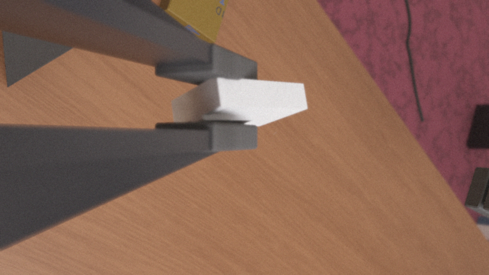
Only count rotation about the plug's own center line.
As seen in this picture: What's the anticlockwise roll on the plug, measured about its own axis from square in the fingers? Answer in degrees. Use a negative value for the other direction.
12
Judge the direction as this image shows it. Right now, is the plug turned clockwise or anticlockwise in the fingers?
anticlockwise
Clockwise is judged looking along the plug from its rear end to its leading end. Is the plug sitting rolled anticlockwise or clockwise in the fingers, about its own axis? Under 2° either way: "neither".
anticlockwise
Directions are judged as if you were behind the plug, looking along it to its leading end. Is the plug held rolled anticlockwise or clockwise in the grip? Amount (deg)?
12° anticlockwise
